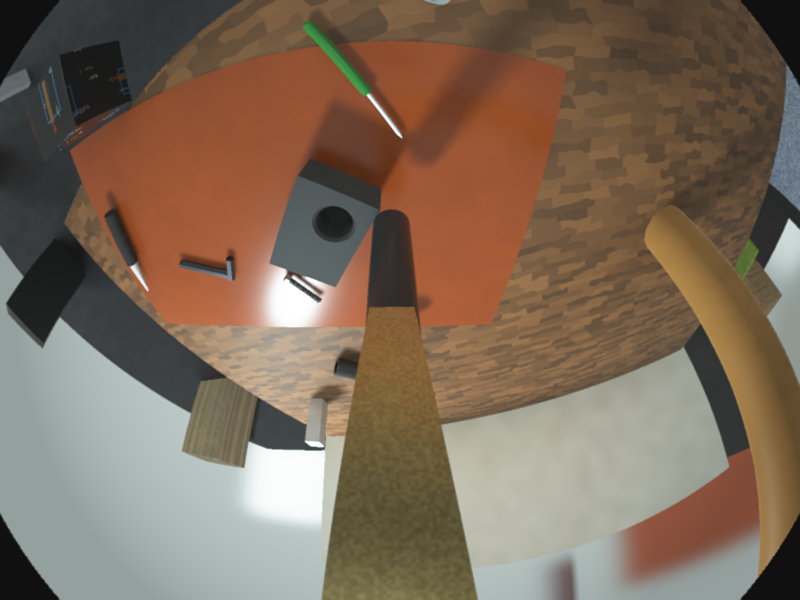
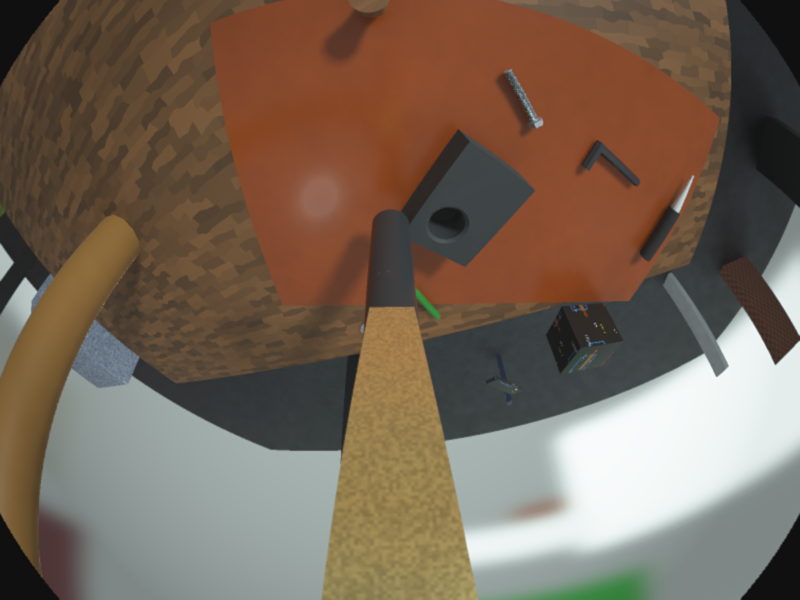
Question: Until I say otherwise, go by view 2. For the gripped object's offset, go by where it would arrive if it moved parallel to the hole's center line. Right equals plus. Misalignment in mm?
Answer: -35.3 mm
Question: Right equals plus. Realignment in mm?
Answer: 35.3 mm
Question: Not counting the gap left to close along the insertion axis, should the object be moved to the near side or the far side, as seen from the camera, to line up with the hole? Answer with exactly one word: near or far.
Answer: far
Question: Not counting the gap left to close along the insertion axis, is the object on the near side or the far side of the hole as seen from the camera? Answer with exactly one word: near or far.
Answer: near
